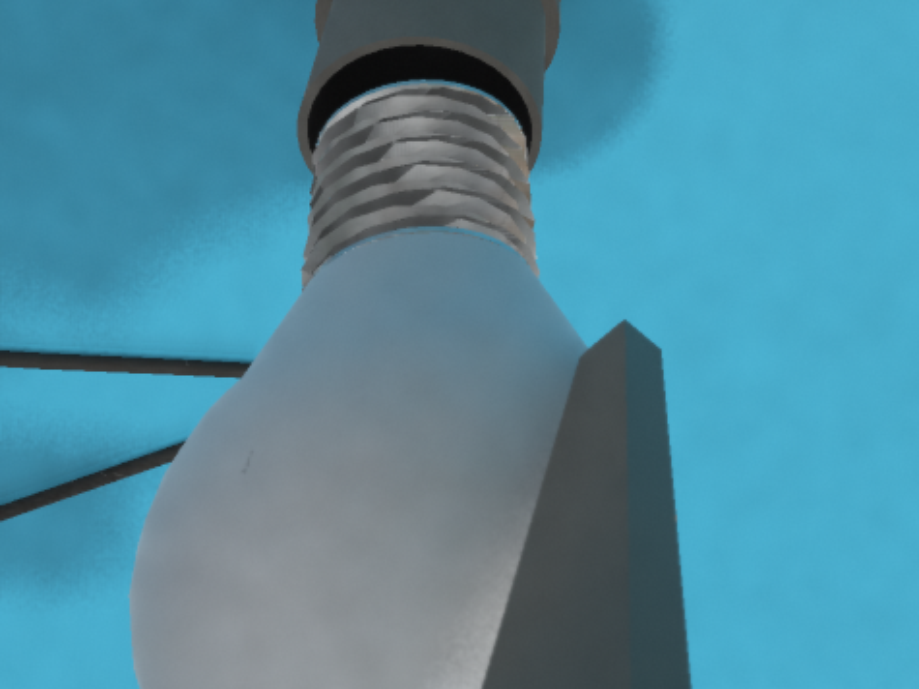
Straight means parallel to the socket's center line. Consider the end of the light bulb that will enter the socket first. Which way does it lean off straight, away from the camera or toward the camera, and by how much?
Toward the camera, 8°

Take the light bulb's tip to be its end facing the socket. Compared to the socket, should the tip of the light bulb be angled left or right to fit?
Right.

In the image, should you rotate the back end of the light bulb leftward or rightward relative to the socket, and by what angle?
Leftward, 6°
